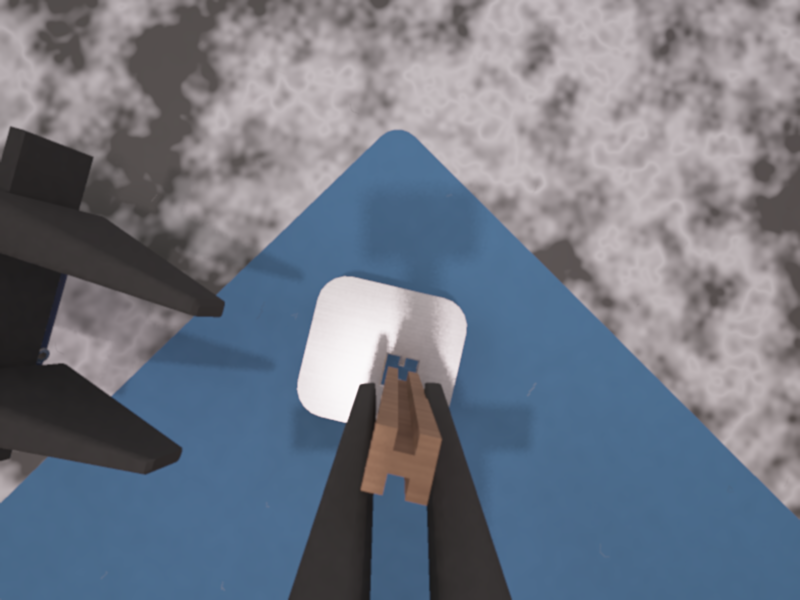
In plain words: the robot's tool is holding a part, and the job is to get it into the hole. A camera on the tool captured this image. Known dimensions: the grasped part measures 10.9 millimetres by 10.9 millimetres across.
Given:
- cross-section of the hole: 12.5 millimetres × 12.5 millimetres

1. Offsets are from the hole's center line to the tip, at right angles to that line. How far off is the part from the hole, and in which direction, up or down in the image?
2.4 mm down

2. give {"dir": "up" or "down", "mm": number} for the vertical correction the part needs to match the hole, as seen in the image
{"dir": "up", "mm": 2.4}

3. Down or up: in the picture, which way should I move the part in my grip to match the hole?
up

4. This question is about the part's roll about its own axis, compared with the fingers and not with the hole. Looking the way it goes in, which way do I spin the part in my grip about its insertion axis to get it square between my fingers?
Counterclockwise

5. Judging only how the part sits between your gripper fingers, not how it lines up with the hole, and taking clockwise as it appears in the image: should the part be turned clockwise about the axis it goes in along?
No

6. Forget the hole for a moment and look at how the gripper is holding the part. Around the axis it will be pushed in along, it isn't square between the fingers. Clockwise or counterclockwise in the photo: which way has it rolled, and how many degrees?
clockwise, 13 degrees
